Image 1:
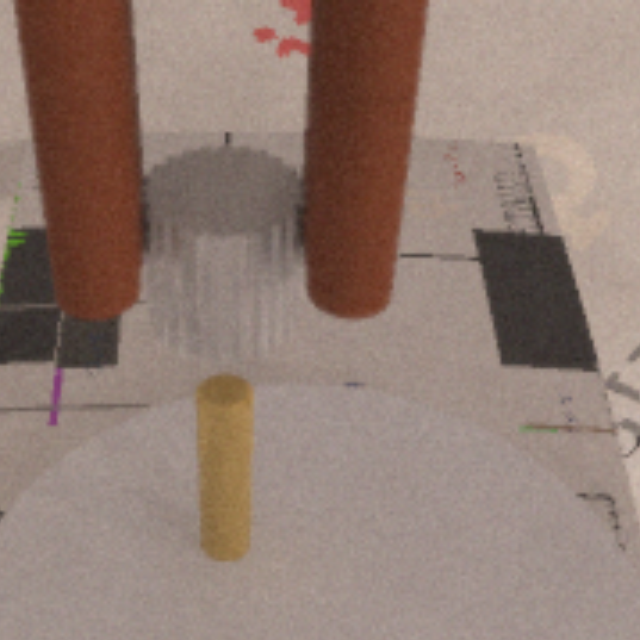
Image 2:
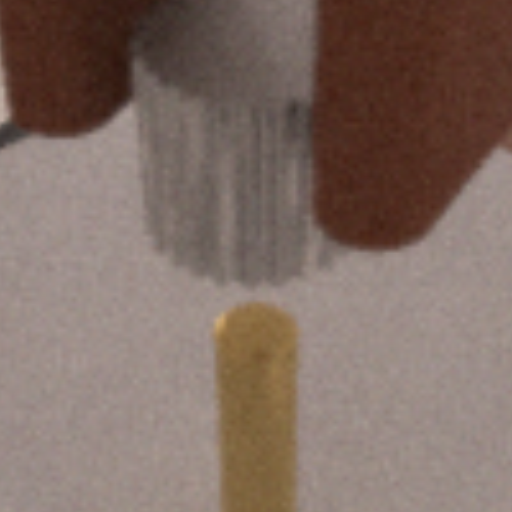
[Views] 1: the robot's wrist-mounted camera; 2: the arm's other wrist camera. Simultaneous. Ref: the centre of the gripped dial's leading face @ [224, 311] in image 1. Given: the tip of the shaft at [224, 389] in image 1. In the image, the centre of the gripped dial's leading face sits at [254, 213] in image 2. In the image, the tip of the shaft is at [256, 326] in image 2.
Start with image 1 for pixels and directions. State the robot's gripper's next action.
It's lined up and straight, so slide it straight on.
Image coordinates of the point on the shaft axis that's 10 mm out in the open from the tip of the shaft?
[224, 316]
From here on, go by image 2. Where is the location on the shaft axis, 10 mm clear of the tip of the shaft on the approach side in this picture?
[254, 221]
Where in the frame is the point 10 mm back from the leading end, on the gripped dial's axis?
[252, 95]
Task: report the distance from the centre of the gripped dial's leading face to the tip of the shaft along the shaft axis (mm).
11
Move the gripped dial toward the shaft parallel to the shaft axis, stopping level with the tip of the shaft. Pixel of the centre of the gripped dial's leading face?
[256, 326]
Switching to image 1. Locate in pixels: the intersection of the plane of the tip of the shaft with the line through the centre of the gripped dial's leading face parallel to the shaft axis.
[224, 389]
